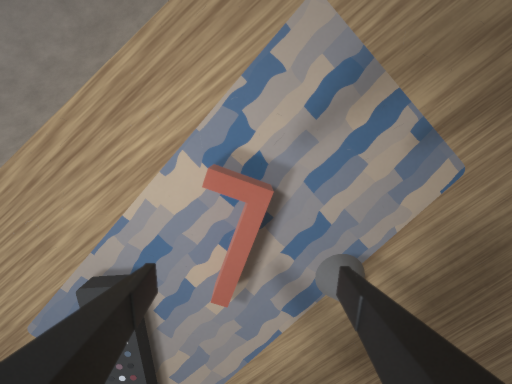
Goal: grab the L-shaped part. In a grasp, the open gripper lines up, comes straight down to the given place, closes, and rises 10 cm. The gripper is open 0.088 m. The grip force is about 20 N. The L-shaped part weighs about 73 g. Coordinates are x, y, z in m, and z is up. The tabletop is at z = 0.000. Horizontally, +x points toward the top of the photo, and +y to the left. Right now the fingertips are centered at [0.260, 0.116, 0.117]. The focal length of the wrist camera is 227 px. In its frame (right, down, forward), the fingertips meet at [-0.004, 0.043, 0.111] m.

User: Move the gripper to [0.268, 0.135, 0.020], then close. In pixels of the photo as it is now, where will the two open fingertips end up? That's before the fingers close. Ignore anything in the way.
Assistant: [179, 203] and [277, 206]

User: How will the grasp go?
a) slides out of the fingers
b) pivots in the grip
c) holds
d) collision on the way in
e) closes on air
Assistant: c

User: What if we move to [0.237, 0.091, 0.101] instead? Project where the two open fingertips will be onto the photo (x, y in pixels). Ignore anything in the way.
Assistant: [215, 295] and [367, 297]

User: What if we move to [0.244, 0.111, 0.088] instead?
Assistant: [186, 272] and [325, 274]
